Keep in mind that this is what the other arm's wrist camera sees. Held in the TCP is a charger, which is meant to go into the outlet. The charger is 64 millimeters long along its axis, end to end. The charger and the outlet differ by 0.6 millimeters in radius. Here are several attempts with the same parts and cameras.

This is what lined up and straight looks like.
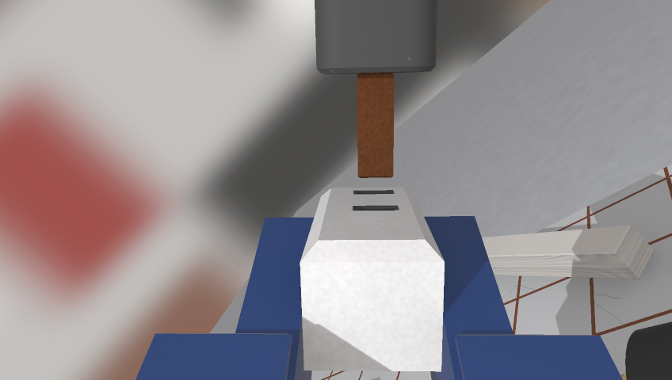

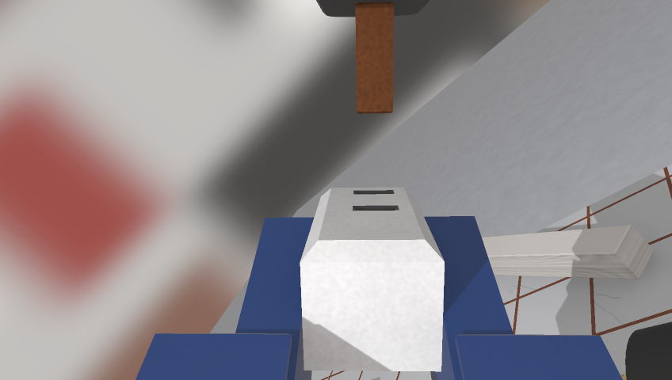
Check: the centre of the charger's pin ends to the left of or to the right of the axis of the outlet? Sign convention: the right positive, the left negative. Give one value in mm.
-0.1
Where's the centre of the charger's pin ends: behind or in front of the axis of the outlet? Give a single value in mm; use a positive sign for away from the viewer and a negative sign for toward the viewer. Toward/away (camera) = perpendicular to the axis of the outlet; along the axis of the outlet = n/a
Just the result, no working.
0.1
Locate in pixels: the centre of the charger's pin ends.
(373,110)
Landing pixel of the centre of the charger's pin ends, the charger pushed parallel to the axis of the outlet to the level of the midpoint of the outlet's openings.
(373,199)
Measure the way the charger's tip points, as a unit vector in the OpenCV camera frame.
[0.02, 0.98, 0.22]

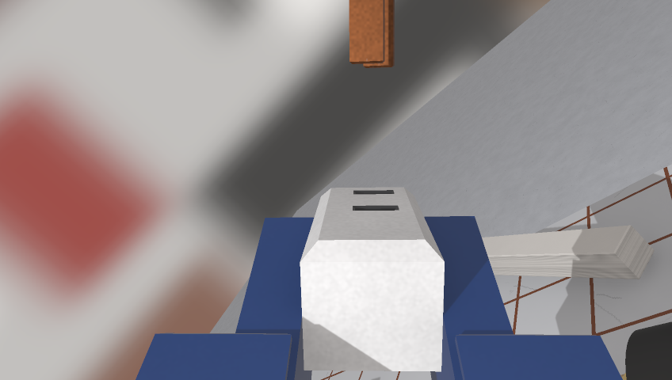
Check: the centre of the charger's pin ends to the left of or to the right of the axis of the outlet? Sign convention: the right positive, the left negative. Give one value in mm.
-0.1
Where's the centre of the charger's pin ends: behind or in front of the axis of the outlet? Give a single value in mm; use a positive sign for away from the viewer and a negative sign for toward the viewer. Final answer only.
7.8
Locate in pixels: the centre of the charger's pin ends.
(373,65)
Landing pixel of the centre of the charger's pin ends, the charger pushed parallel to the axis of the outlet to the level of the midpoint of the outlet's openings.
(373,190)
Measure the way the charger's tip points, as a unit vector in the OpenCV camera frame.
[0.02, 0.98, 0.18]

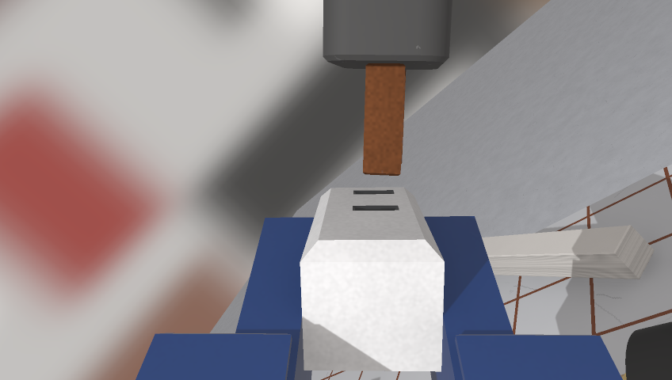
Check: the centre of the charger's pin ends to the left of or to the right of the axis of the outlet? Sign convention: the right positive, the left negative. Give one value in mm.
1.7
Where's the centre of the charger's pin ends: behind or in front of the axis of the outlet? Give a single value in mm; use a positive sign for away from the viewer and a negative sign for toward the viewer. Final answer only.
-4.8
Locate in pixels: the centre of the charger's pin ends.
(383,169)
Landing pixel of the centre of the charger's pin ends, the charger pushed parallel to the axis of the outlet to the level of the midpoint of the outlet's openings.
(383,205)
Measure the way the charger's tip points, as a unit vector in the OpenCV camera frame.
[-0.02, 0.98, 0.19]

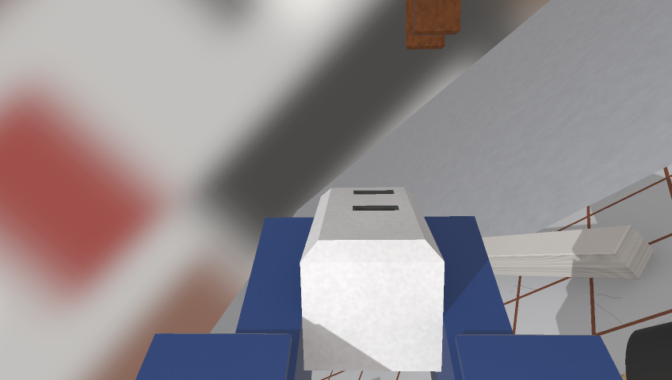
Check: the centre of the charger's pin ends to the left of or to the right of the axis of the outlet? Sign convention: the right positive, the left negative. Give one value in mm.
9.3
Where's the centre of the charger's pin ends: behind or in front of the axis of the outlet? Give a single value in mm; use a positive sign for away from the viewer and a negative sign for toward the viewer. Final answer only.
-13.4
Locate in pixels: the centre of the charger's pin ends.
(430,42)
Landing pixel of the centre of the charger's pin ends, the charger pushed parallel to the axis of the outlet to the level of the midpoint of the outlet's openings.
(426,219)
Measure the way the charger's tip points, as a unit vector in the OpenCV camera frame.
[0.02, 0.99, 0.12]

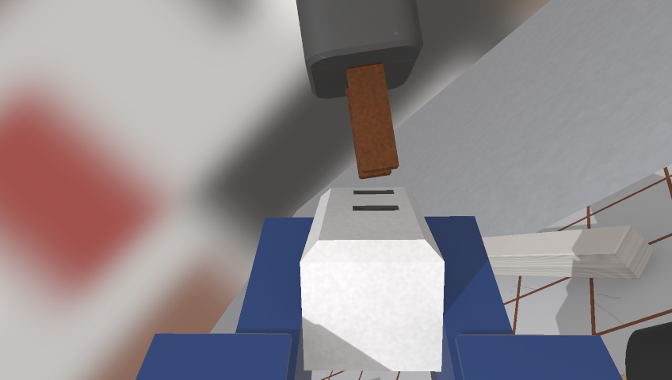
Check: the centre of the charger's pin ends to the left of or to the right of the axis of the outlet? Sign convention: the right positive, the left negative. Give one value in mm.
0.6
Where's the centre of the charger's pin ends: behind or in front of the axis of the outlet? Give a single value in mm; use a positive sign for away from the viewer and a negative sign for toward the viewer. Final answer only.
-5.2
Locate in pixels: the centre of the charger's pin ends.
(377,174)
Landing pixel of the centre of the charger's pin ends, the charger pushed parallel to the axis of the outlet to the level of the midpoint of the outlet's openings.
(377,206)
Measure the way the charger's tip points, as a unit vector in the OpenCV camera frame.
[0.15, 0.99, -0.06]

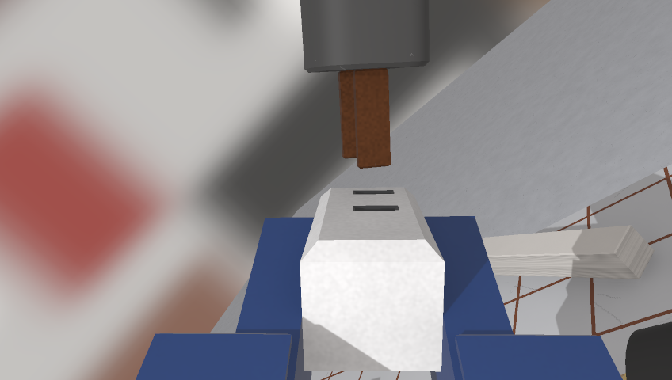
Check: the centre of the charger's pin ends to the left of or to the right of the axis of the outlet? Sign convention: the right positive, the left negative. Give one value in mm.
-1.8
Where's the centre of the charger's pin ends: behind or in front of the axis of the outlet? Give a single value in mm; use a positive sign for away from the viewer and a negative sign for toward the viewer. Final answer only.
6.0
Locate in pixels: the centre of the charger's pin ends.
(365,162)
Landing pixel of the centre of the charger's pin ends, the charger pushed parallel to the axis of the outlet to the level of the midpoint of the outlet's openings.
(365,192)
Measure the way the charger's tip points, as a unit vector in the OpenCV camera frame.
[0.05, 0.97, 0.22]

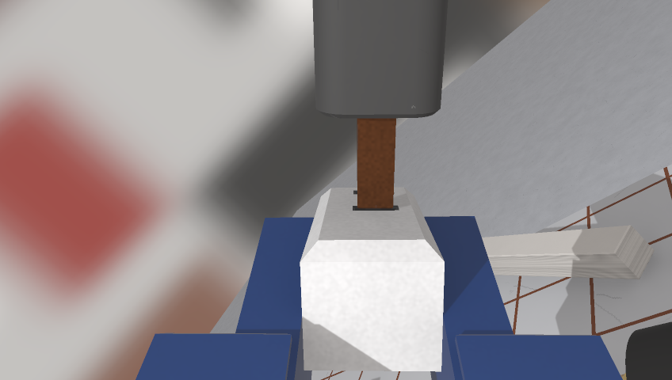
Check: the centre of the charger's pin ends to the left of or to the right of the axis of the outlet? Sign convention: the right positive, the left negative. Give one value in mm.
-0.2
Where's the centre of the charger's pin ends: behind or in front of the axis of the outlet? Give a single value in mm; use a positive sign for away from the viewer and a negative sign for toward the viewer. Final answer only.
-1.8
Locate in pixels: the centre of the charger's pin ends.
(373,193)
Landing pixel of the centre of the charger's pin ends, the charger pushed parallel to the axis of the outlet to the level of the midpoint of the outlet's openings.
(373,201)
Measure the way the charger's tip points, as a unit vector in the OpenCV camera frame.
[0.01, 0.92, 0.39]
